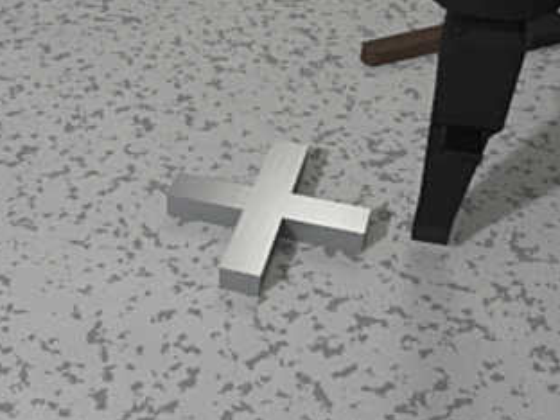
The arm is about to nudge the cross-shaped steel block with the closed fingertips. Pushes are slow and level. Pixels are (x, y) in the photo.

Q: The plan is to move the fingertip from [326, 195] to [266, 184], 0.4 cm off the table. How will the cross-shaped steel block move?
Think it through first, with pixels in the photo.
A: In the photo, it goes mostly left.
The center of mass is at [266, 211]. Projected to the push's height, it's at [266, 216].
The push's line passes above the center of mass.
Pushing left, above the center of mass, turns it counterclockwise.
Answer: It slides, and turns counterclockwise by about 25° (seen from above).
